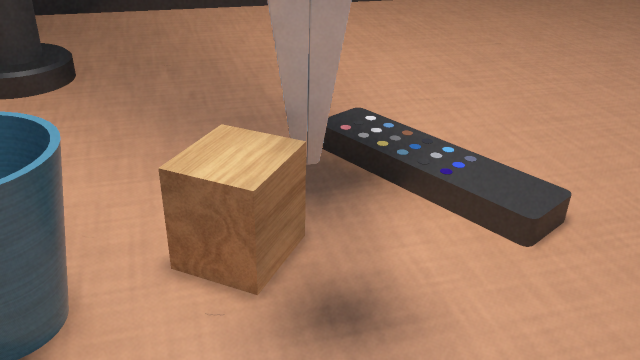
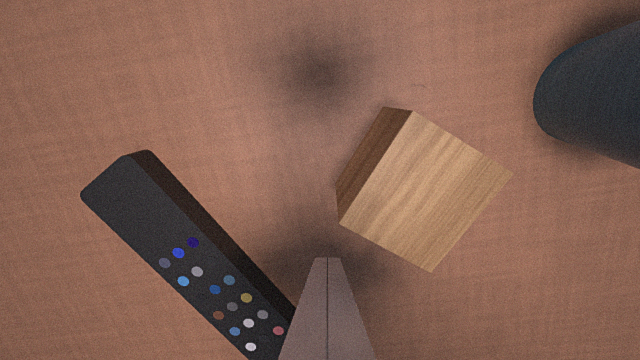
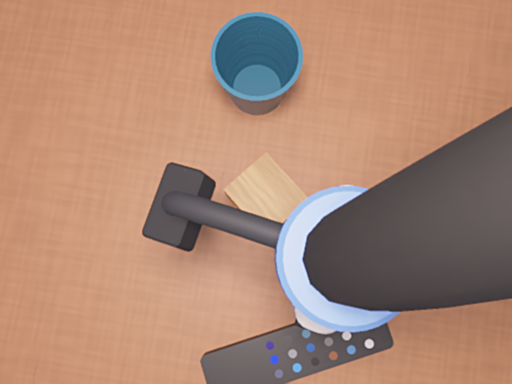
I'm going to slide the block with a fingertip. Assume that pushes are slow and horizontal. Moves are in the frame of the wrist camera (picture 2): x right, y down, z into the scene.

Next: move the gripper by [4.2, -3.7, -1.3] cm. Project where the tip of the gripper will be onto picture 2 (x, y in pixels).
[408, 197]

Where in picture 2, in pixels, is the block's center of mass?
[403, 179]

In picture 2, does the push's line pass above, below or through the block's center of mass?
Below it

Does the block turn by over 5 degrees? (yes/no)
yes
